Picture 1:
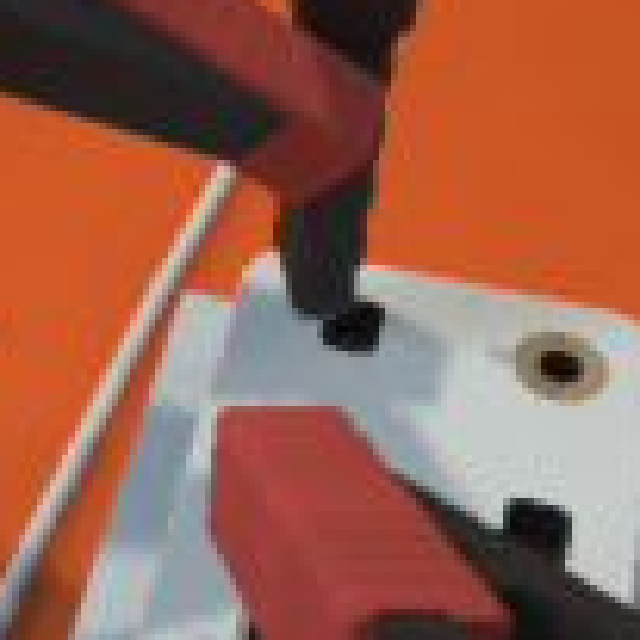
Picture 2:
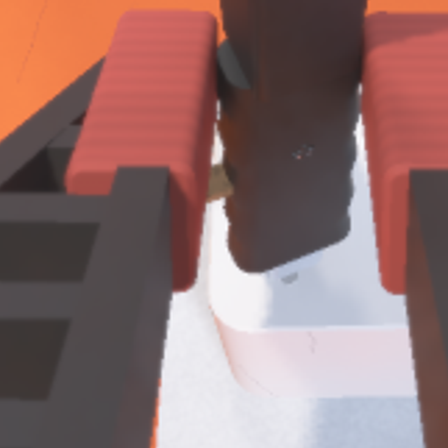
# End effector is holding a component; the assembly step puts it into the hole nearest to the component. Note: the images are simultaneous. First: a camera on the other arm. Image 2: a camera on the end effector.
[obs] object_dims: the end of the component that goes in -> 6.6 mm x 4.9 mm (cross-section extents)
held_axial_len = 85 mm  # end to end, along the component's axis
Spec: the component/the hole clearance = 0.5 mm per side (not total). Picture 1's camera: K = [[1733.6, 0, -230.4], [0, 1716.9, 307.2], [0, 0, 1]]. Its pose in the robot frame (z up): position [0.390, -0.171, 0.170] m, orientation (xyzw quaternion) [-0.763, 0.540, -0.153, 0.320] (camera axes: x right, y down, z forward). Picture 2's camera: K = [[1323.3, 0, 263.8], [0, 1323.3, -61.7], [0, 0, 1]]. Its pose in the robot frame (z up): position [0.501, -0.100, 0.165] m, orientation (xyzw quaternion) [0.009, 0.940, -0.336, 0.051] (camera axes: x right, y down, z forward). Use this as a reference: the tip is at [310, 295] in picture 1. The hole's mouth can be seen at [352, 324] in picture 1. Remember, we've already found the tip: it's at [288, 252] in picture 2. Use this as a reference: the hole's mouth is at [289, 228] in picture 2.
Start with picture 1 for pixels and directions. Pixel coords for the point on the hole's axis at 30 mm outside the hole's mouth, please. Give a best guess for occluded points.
[398, 108]

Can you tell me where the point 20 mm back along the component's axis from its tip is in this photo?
[326, 167]

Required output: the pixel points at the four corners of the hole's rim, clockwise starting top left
[329, 291], [388, 303], [375, 357], [315, 345]

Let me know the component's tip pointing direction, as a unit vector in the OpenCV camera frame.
[0.17, 0.59, 0.79]

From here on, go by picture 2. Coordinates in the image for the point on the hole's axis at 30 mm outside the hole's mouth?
[262, 82]

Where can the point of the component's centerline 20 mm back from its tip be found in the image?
[289, 164]

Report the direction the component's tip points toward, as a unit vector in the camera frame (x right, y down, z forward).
[0.01, 0.61, 0.79]

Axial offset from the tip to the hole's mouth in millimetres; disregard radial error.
3 mm

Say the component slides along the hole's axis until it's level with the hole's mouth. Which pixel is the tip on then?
[291, 266]

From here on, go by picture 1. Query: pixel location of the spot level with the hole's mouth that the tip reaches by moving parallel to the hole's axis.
[306, 316]

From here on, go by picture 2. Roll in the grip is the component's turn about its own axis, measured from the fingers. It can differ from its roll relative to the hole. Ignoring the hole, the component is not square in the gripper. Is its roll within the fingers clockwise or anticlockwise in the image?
Anticlockwise

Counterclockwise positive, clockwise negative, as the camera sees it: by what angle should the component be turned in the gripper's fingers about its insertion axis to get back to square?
-23.4°

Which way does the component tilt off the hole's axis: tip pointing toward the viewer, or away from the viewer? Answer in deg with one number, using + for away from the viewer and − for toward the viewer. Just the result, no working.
2.5

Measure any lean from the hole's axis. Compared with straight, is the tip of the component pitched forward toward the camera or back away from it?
The tip is pitched back away from the camera.

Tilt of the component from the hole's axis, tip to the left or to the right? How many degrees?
Left, 4.8°

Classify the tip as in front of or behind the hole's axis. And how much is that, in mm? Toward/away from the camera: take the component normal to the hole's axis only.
In front, 4 mm

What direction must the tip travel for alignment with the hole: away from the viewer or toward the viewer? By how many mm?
Away, 4 mm

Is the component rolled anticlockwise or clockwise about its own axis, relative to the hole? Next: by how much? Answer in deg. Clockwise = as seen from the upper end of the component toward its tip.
Anticlockwise, 23.4°

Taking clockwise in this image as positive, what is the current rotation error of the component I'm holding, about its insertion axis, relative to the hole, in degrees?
-23.4°

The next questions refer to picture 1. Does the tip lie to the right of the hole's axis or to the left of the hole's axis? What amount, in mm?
Left, 4 mm

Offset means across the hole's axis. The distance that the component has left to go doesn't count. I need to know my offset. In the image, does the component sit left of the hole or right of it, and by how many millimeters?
Left of it, 4 mm
